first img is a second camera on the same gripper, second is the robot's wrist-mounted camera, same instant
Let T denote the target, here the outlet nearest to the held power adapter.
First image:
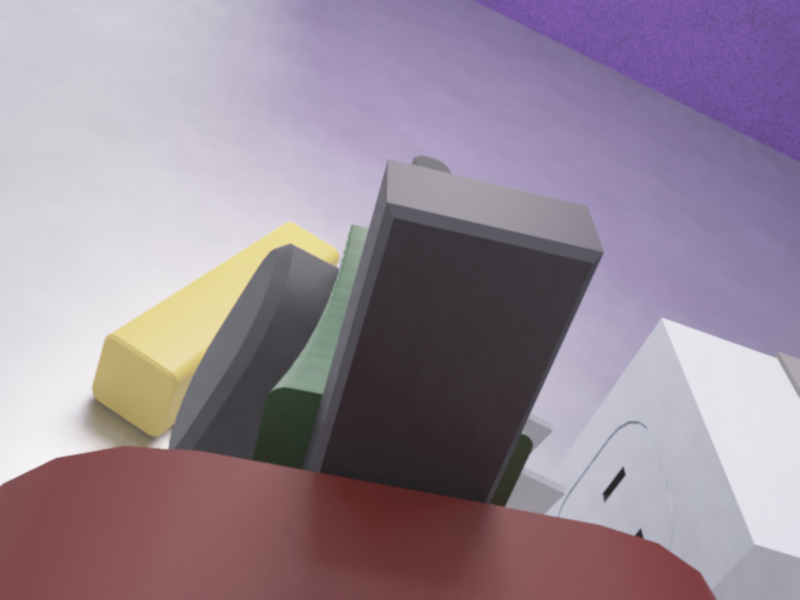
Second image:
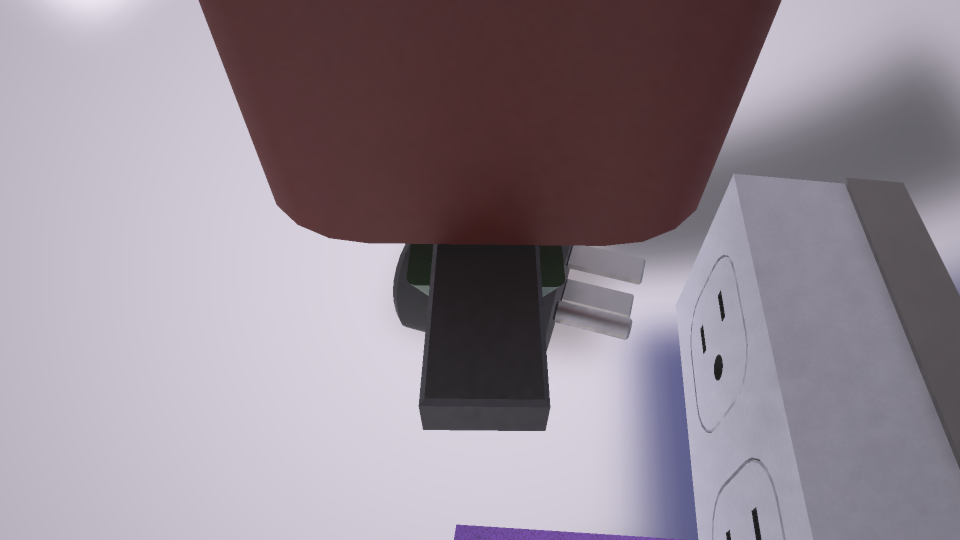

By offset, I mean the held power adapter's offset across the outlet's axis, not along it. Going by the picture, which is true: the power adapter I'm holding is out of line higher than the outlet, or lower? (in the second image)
higher
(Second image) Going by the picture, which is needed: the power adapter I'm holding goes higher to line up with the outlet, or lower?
lower
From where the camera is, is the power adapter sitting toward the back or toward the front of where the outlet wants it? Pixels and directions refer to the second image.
back
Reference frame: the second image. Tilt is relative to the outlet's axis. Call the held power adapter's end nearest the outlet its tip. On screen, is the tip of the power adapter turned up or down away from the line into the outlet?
down
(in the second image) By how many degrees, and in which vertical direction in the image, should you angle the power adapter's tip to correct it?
8° up
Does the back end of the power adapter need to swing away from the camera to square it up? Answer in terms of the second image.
No
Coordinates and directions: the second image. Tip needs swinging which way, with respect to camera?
Away from the camera.
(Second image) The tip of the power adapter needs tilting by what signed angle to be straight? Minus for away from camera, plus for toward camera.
-6°
